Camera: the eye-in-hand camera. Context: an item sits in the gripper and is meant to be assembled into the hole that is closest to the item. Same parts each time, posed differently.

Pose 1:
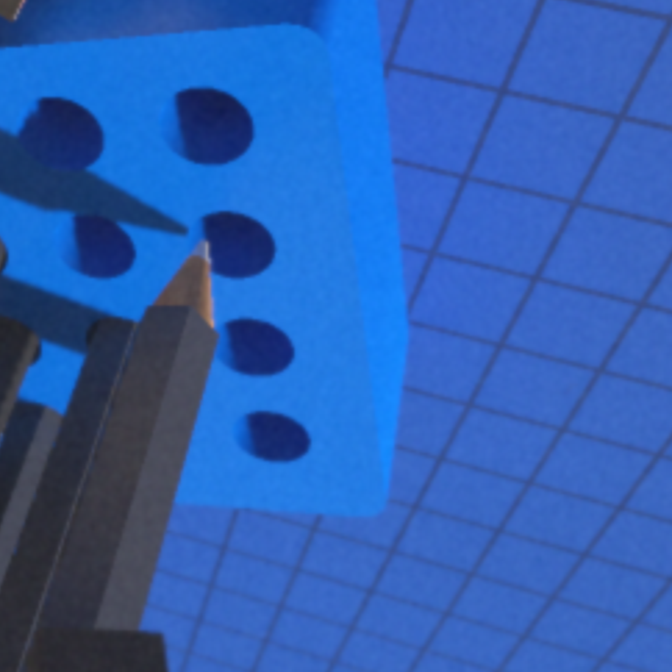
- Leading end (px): [203, 243]

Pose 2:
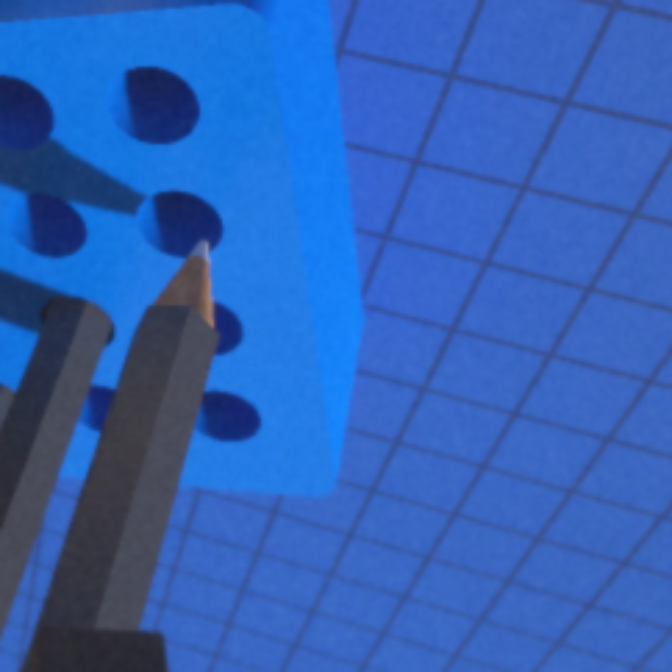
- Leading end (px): [203, 243]

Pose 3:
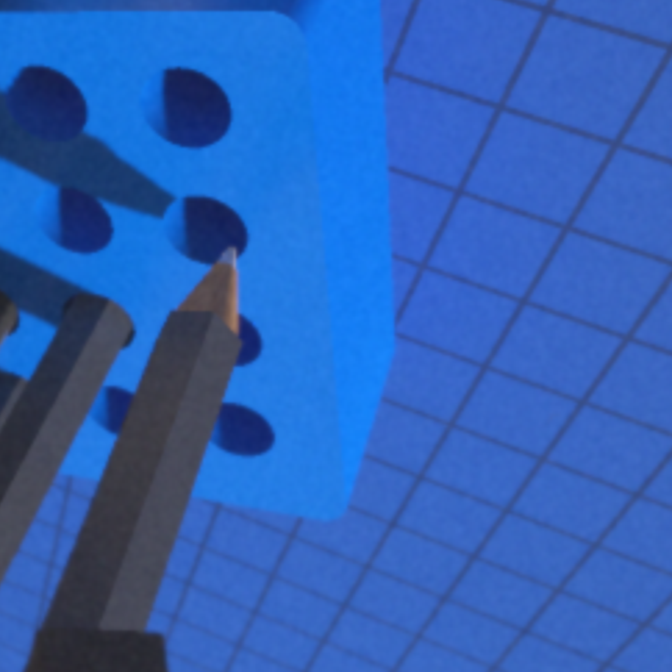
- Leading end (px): [232, 250]

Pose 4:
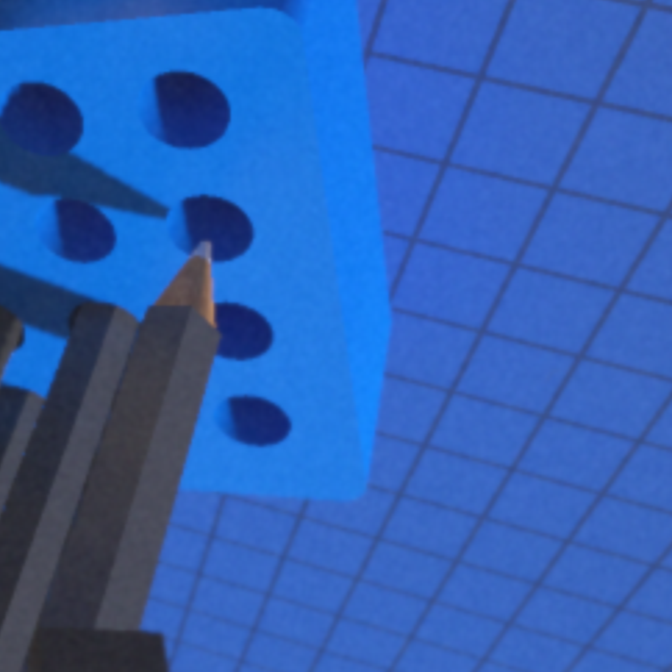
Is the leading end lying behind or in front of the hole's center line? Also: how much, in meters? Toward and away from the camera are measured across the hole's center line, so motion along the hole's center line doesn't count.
Behind, 0.0001 m
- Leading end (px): [205, 244]

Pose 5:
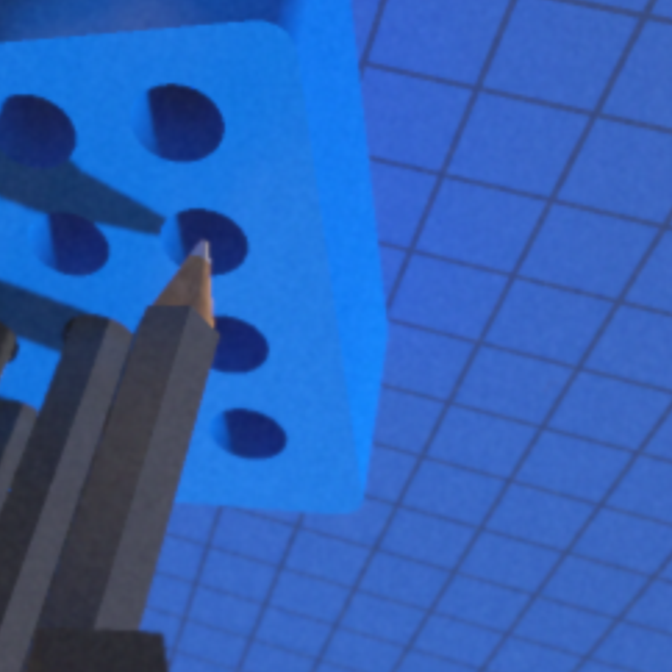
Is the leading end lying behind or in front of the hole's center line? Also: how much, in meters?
0.0000 m
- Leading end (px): [203, 243]
